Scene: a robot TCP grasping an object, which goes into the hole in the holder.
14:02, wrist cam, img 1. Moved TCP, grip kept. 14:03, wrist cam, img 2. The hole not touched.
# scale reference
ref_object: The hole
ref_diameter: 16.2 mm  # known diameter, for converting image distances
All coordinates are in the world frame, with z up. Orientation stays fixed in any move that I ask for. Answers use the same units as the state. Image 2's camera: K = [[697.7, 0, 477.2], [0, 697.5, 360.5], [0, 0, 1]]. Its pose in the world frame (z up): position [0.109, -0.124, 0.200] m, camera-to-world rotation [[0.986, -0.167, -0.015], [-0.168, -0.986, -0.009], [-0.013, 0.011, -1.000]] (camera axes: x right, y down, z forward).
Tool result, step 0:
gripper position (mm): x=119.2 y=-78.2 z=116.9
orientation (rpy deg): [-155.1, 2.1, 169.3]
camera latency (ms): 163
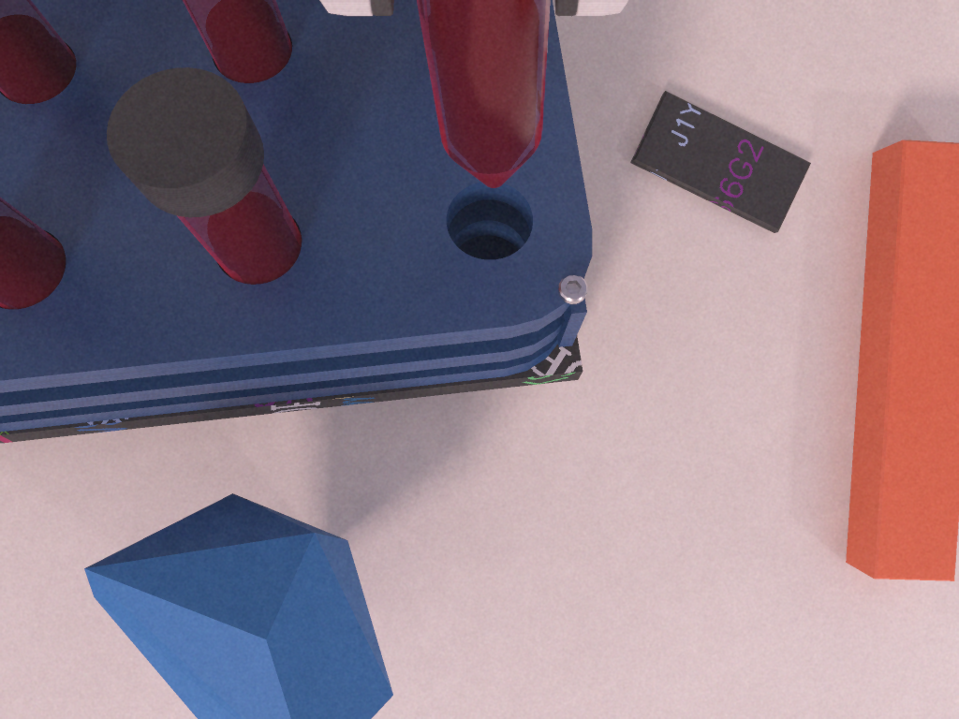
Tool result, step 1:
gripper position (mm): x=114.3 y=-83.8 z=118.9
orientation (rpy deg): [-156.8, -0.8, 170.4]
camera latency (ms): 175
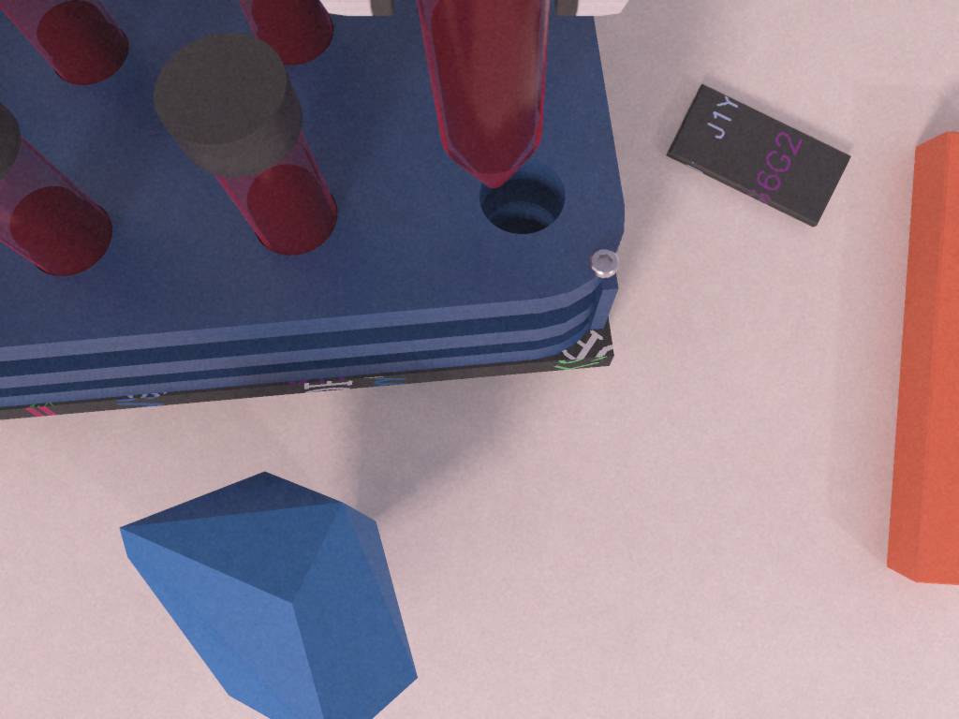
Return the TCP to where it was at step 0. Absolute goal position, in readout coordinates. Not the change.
x=119.2 y=-78.2 z=116.9
